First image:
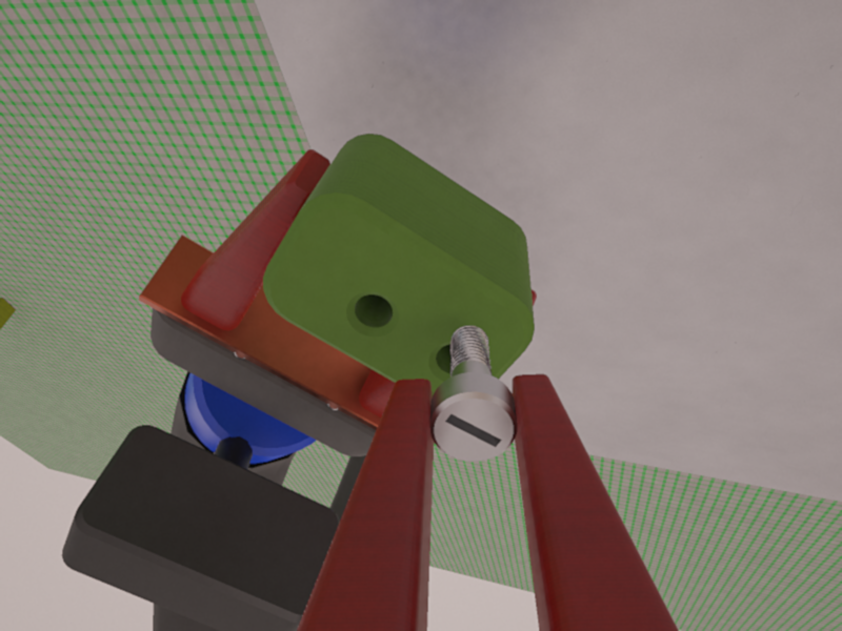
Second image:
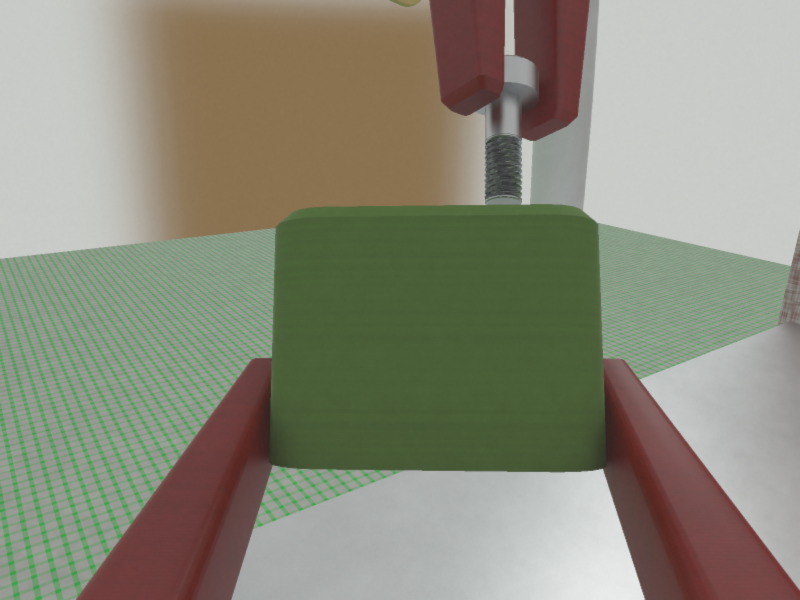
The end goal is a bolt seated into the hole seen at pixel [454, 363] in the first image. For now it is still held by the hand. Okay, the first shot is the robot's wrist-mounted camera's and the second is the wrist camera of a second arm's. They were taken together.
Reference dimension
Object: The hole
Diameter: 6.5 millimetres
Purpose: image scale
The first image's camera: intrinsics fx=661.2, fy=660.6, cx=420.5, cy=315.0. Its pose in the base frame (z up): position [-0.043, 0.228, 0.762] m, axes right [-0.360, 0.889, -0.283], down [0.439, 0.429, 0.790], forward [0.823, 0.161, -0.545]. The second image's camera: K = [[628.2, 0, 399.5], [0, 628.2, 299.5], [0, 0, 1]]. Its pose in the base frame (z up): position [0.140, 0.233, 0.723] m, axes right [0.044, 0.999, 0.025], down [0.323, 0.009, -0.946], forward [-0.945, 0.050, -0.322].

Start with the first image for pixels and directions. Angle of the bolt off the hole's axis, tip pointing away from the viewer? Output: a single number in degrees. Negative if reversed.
3
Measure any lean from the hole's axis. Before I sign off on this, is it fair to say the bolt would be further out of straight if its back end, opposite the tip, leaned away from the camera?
No
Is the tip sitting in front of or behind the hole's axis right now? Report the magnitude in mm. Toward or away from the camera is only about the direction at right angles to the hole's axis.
8.3 mm in front
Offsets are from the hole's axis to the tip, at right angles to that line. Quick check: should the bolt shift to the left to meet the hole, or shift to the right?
It should shift to the left.
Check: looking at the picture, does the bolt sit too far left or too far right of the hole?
Too far right
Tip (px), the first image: (469, 340)
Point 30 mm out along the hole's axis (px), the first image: (441, 494)
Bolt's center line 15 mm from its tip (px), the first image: (472, 396)
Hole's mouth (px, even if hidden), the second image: (526, 221)
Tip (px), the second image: (503, 203)
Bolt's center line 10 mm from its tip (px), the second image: (503, 144)
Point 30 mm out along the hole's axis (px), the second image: (522, 24)
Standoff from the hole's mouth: 5.0 mm
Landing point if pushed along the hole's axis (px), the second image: (503, 234)
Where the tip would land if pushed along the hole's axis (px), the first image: (470, 323)
